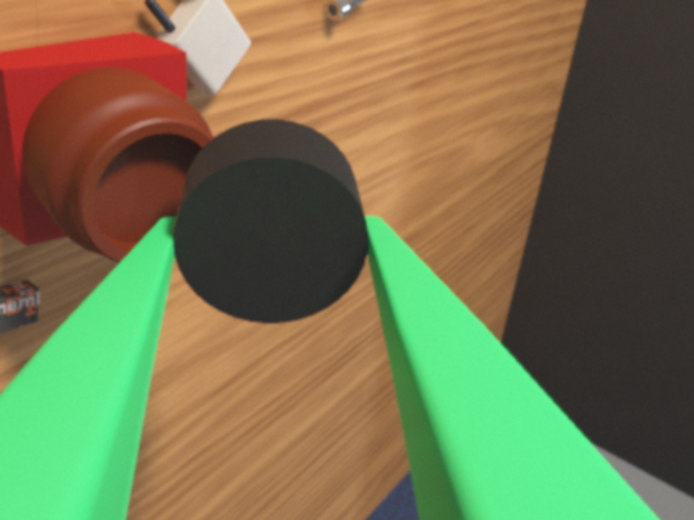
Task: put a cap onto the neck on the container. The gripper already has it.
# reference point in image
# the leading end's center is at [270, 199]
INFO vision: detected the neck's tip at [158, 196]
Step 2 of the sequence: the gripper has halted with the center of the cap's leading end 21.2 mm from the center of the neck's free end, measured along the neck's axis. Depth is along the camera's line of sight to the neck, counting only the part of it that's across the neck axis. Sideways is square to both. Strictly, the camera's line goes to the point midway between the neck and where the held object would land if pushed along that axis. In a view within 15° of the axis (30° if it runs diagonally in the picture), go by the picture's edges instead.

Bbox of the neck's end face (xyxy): [82, 122, 225, 264]
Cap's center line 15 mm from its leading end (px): [271, 223]
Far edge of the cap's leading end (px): [319, 258]
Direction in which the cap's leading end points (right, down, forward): [-0.02, -0.49, 0.87]
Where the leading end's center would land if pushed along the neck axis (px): [237, 175]
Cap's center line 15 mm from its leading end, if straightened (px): [297, 219]
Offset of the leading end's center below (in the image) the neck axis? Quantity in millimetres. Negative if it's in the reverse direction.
-22
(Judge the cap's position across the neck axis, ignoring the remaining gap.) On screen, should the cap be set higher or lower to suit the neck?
lower
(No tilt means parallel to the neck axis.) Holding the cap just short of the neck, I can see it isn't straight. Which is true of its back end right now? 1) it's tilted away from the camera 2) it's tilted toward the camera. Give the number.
2
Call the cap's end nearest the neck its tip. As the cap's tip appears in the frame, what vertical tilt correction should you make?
Tip tilted down
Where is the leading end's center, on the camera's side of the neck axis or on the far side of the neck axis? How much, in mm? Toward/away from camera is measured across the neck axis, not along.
20 mm to the far side
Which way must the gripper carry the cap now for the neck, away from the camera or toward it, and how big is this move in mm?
Toward the camera, 20 mm.
